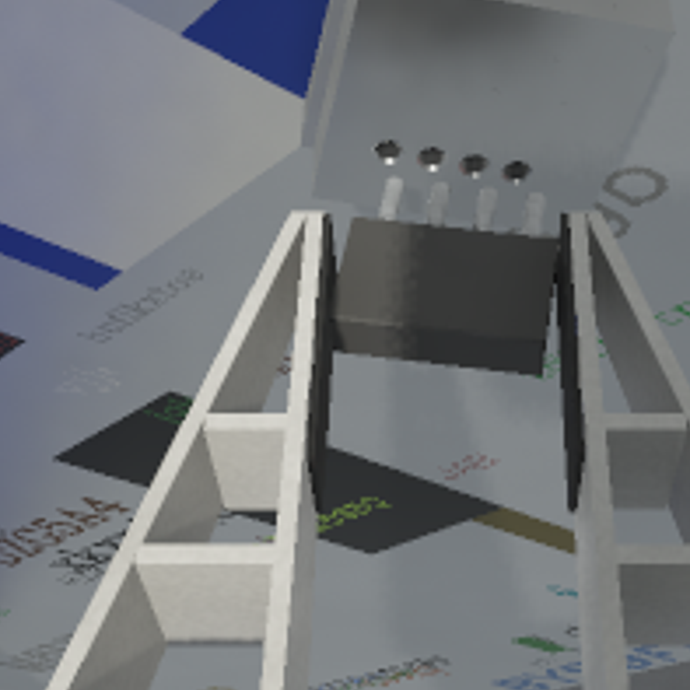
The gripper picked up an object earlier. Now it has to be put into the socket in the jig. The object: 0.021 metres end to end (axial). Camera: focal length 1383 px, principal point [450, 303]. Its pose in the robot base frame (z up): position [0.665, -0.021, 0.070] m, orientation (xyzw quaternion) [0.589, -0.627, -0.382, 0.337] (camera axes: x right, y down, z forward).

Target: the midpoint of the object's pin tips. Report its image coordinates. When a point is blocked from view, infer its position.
[465, 191]
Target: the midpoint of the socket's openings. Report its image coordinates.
[453, 162]
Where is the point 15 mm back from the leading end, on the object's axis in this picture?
[444, 299]
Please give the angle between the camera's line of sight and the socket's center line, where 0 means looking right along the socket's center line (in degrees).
45
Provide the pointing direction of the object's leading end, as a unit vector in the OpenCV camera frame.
[0.14, -0.78, 0.61]
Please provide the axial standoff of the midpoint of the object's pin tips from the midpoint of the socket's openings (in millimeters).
9.8
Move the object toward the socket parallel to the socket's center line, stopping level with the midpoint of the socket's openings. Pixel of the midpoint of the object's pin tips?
[463, 127]
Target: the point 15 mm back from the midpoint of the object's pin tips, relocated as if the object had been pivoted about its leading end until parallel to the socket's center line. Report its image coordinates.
[468, 299]
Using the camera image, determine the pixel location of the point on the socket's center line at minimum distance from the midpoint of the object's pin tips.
[454, 225]
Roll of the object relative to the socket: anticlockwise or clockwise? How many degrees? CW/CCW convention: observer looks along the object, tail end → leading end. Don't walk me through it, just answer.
14 deg anticlockwise
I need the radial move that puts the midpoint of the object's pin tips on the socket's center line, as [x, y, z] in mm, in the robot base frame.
[-5.3, 1.5, 1.0]
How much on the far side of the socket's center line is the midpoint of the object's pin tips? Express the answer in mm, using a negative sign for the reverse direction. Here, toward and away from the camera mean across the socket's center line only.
-5.5
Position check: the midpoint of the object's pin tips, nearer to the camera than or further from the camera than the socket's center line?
Nearer
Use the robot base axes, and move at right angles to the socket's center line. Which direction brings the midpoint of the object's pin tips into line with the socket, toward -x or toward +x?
-x
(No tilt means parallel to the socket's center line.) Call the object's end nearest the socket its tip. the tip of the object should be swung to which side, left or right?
left
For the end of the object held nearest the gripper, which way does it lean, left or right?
left
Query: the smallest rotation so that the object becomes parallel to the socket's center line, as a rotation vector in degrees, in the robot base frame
[9, 0, -2]
